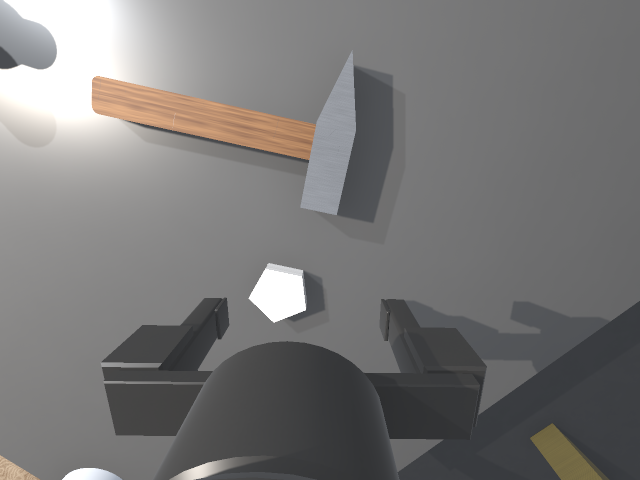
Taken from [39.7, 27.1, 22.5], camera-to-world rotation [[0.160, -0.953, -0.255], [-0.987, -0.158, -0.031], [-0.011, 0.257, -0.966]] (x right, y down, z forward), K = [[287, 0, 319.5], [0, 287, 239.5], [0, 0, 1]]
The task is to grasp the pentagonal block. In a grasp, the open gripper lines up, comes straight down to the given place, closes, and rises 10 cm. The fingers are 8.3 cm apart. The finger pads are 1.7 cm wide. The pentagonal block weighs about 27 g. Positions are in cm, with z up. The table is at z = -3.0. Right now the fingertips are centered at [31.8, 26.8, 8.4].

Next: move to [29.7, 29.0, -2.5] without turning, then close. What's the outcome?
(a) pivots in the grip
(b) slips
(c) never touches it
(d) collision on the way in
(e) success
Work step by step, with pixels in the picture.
Open fingertips: [241, 269] and [330, 270]
Their height above the table: 0.5 cm
Way in: clear.
The fingers overlap it by 1.1 cm from their tips.
Width at the pads: 3.9 cm
Once gripped, the pads press on it about 20° from head-on.
Weight: about 27 g
Center of mass: [280, 291], 1.9 cm horizontally from the middle of where it's gripped
The pads can hold that.
Answer: e
